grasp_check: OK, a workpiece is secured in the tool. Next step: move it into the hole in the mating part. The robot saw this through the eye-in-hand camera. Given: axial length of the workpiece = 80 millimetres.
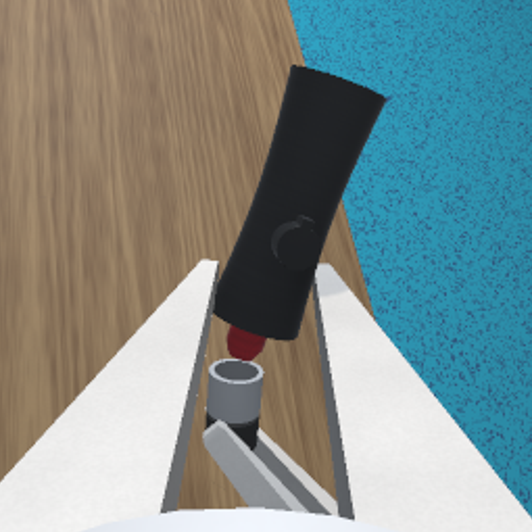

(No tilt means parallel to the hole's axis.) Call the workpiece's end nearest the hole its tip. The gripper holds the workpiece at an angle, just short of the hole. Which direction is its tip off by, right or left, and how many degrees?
Left, 15 degrees
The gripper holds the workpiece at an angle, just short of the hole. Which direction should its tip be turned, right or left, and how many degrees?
Right, 15 degrees
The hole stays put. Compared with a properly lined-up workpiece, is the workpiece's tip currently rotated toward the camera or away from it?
The tip is rotated 6° toward the camera.
